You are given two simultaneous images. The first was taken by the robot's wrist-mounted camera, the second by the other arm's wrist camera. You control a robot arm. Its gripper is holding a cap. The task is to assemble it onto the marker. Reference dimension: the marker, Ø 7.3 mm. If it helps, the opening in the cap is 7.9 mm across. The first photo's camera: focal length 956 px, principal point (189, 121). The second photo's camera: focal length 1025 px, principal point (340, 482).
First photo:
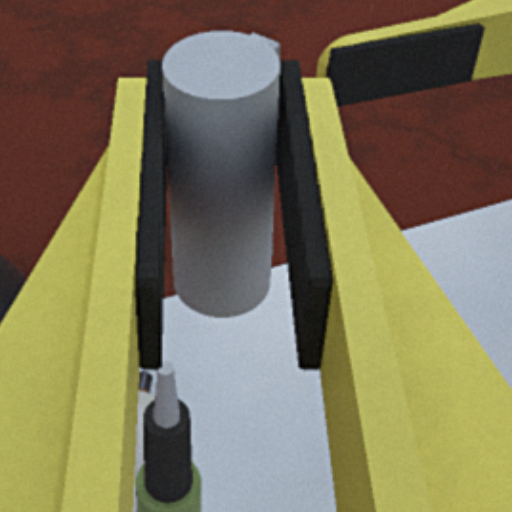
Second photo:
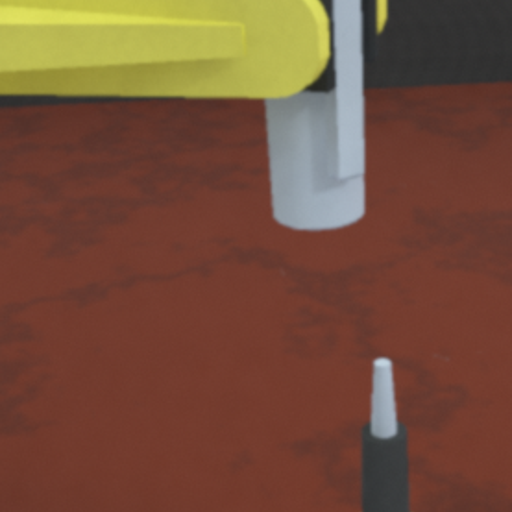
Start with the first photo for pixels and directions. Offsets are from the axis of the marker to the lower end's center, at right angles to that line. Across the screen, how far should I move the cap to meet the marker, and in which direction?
6.8 mm to the left
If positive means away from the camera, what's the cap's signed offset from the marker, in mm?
-5.1 mm
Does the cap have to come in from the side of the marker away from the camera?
No
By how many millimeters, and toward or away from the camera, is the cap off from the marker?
5.1 mm toward the camera.
